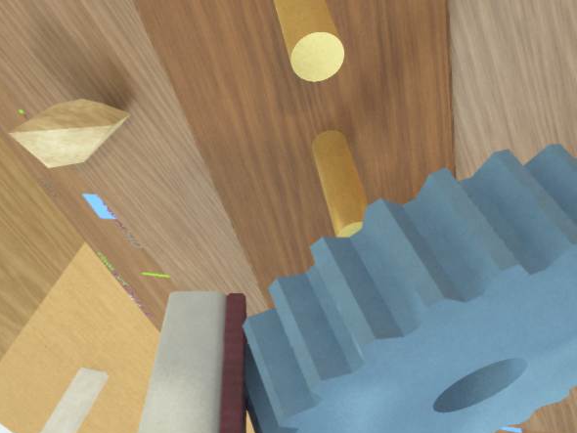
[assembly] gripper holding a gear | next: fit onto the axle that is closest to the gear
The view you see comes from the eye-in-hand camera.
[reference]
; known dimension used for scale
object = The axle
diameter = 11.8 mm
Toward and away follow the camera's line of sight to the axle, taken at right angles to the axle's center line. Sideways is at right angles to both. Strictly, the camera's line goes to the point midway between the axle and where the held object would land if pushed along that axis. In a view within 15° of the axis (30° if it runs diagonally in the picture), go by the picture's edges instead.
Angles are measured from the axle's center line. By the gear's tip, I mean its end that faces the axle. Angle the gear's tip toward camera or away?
away
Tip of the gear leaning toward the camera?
Yes
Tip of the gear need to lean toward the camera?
No
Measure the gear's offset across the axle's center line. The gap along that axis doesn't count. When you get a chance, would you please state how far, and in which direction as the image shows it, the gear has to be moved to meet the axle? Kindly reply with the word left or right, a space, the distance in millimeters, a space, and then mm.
left 3.6 mm
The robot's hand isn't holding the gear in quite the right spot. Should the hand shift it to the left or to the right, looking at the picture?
It should shift it to the left.
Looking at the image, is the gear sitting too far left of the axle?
No
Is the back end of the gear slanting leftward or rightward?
It slants rightward.
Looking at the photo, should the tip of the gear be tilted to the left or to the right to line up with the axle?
To the right.
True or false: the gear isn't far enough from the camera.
True
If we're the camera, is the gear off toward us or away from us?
toward us
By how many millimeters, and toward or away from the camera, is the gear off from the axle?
1.5 mm toward the camera.
